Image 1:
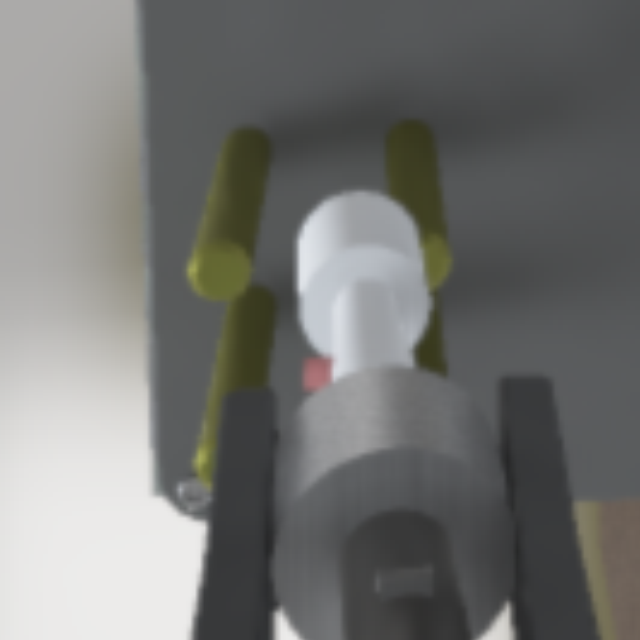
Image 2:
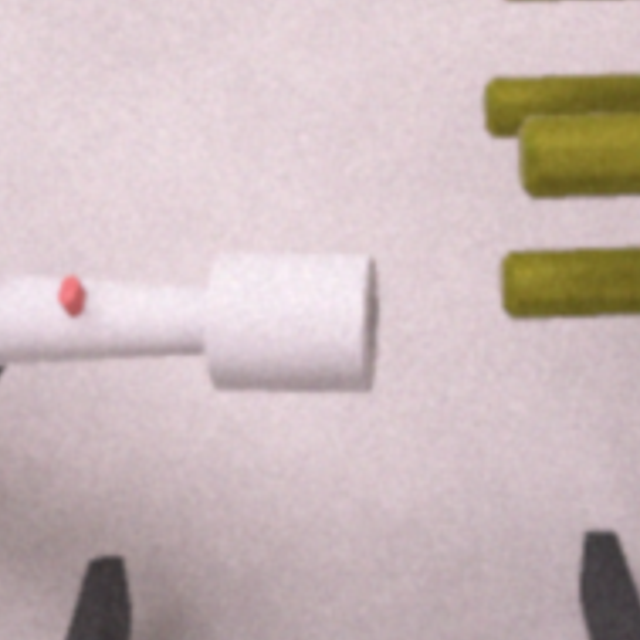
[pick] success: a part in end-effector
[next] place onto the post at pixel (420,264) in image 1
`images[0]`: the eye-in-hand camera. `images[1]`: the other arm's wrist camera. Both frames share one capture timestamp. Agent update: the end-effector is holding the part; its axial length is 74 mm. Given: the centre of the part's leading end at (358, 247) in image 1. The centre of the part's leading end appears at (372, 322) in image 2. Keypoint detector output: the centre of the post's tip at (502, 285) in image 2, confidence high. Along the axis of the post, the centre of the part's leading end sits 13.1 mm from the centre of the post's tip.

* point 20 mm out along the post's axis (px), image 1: (426, 334)
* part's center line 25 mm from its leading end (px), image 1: (372, 360)
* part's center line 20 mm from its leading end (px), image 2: (158, 320)
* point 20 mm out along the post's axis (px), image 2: (304, 292)
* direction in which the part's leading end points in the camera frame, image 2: [1.00, 0.00, -0.06]
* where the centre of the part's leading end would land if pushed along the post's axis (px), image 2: (514, 317)
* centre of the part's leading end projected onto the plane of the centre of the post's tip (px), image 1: (358, 207)

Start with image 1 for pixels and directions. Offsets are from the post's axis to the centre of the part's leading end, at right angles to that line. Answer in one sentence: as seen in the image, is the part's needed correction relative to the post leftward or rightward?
Its needed correction is rightward.

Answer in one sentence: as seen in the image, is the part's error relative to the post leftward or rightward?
Its error is leftward.

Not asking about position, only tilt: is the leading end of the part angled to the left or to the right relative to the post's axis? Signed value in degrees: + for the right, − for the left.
-3

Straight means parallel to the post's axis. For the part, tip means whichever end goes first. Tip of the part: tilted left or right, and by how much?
Left by 3°

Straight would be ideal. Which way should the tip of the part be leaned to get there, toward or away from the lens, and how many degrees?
Away from the lens, 4°

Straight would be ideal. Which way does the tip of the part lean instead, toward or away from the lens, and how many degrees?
Toward the lens, 4°

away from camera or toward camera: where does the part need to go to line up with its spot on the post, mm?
away from camera, 7.0 mm

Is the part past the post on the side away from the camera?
No

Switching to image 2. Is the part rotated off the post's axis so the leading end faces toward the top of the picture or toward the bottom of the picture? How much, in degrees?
3° down

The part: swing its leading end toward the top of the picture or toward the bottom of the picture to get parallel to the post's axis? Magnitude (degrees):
3° up
